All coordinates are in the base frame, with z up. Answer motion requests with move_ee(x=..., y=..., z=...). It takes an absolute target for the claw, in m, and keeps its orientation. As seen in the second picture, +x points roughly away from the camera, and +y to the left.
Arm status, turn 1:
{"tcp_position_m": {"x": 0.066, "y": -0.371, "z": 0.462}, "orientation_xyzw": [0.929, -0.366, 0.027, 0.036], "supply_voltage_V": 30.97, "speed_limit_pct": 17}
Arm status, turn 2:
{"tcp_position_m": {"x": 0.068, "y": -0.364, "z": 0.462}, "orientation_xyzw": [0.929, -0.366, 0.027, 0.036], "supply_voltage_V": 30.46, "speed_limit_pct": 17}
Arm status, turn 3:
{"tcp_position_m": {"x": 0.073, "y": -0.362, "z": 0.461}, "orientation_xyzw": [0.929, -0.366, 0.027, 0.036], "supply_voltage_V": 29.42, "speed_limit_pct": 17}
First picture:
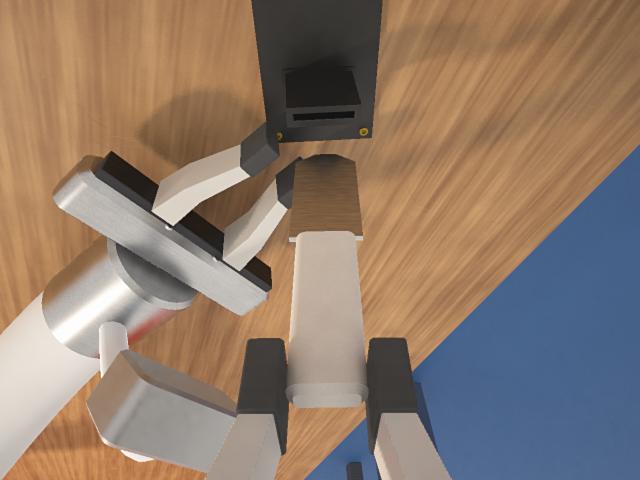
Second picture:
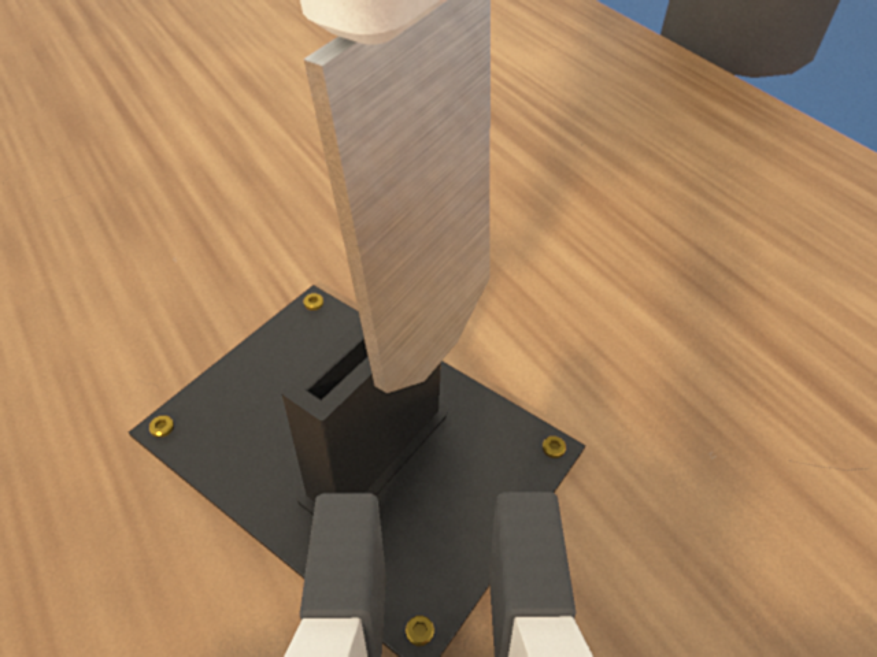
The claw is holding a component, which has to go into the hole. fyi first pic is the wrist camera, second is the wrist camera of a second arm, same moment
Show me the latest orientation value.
[0.929, -0.366, 0.027, 0.036]
